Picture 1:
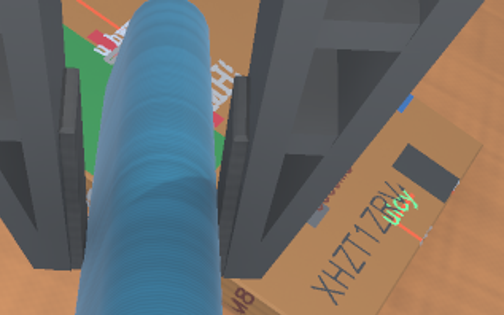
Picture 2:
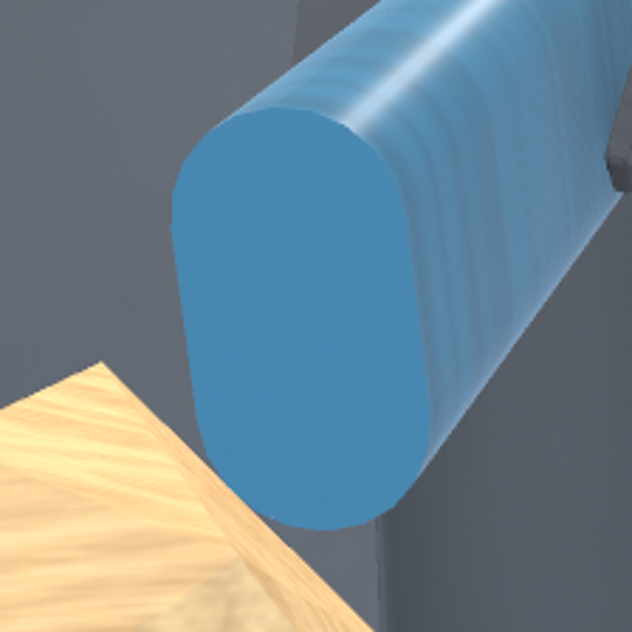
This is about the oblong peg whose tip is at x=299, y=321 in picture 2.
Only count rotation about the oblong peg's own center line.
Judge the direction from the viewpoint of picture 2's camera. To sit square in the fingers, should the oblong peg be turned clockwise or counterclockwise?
clockwise

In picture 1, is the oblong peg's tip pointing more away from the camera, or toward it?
away

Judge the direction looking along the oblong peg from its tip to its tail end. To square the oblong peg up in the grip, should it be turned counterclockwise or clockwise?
clockwise

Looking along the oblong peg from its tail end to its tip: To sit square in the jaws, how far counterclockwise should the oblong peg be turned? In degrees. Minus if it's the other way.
19
